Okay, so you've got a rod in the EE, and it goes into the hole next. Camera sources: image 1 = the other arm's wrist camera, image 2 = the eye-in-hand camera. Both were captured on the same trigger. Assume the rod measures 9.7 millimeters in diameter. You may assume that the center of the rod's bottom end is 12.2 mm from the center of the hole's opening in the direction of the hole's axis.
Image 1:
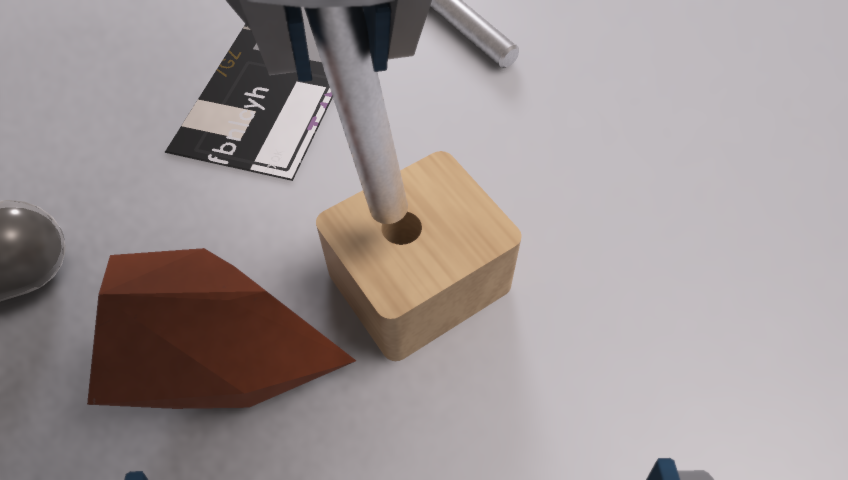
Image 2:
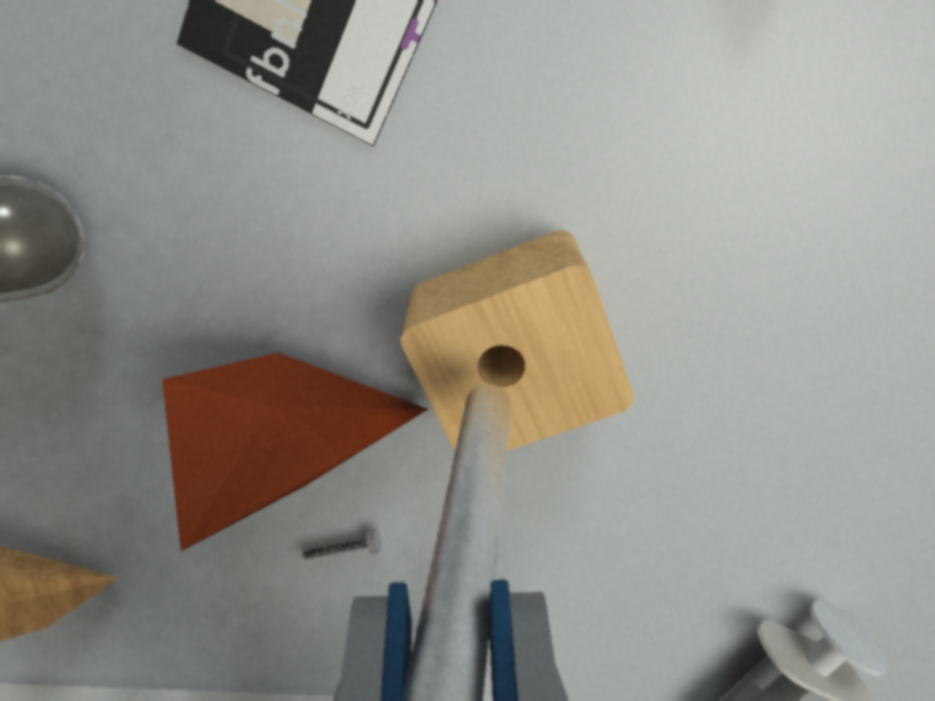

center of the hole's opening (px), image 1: x=401, y=227
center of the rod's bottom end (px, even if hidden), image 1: x=389, y=209
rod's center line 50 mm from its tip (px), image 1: x=349, y=63
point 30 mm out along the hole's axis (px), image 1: x=396, y=155
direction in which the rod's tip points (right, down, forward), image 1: [0.11, 0.51, 0.85]
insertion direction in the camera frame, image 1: [0.01, 0.54, 0.84]
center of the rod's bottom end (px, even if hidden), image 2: x=488, y=402
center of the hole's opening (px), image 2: x=501, y=366
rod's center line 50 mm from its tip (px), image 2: x=461, y=577
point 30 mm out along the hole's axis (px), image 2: x=507, y=440
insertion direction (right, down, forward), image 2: [0.00, -0.44, 0.90]
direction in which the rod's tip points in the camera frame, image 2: [0.10, -0.45, 0.89]
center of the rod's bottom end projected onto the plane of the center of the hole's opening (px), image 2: x=487, y=375
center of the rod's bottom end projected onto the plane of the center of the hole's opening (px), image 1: x=391, y=236
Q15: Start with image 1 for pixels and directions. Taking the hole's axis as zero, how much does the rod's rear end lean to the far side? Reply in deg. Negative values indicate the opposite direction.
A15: -1
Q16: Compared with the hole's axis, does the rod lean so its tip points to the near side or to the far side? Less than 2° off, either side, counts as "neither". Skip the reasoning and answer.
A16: neither
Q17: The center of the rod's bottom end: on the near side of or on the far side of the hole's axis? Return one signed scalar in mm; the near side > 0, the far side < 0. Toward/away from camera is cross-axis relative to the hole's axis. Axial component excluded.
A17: 3
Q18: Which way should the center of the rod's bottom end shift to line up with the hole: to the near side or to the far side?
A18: far side
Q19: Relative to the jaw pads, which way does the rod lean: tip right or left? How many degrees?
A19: right, 8°
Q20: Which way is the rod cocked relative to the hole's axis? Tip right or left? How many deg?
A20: right, 6°
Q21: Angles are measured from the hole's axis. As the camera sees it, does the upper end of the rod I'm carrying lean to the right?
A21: No
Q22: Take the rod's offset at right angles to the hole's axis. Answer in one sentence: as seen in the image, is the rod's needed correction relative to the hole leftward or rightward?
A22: Its needed correction is rightward.
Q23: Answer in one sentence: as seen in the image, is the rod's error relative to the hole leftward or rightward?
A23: Its error is leftward.
